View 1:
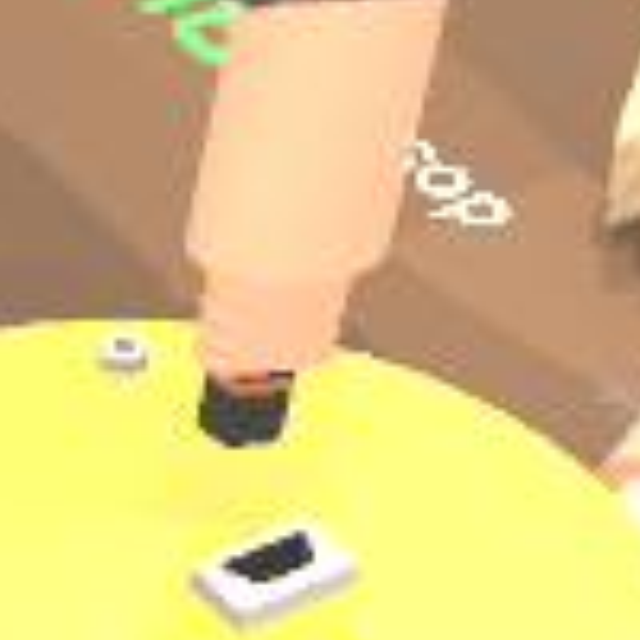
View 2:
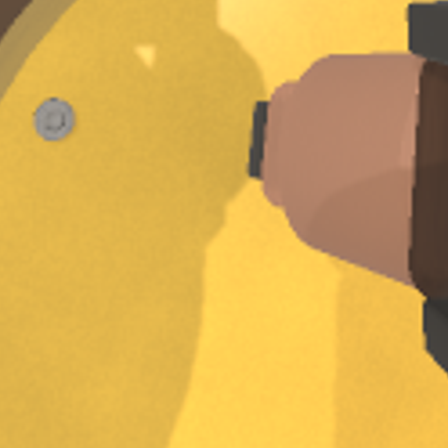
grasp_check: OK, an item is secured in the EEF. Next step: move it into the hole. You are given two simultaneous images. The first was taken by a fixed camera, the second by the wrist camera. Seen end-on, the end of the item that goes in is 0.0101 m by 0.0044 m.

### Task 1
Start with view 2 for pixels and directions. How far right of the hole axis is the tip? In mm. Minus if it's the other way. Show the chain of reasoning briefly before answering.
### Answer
Tip at [263, 139], hole at [336, 157]
Gap along the axis ≈ 5.9 mm
Pushed straight in, it lands at [252, 131]
Its miss has a component of 84.6 px left
Scale that way ≈ 6.53 px/mm
Offset = 84.6 / 6.53 = 13.0 mm
=> -13.0
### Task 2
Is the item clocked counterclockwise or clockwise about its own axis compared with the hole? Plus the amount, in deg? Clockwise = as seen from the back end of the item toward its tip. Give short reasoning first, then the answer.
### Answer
Across its tip, its midline runs from [260, 172] to [267, 106]
Matched to the hole, that would run from [266, 172] to [261, 106]
So it's rolled about 11° clockwise
=> 11° clockwise
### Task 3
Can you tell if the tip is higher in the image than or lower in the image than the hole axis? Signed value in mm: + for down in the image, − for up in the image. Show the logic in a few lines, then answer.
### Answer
Tip at [263, 139], hole at [336, 157]
Gap along the axis ≈ 5.9 mm
Pushed straight in, it lands at [252, 131]
Its miss has a component of 32.3 px up in the image
Scale that way ≈ 7.12 px/mm
Offset = 32.3 / 7.12 = 4.5 mm
=> -4.5
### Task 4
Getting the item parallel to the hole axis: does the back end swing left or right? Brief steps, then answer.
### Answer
Tip at [263, 139]
30 mm back along its center line: [352, 153]
If it were straight, that would be at [341, 191]
The difference has a component of 11.9 px right
At about 8.3 px/mm, that's 11.9 / 8.3 = 1.4 mm
Its back end leans asin(1.4 / 30) = 3° that way, so its tip points left
=> left
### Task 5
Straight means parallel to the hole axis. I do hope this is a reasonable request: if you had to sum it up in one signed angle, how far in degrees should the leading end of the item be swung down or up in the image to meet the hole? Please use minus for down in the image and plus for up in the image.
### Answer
+8°
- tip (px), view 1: [244, 434]
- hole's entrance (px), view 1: [274, 560]
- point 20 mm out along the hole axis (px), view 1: [284, 402]
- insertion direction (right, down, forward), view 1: [-0.06, 0.70, 0.71]
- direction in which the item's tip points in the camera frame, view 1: [-0.19, 0.71, 0.68]
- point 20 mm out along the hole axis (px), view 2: [391, 190]
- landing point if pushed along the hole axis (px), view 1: [242, 479]
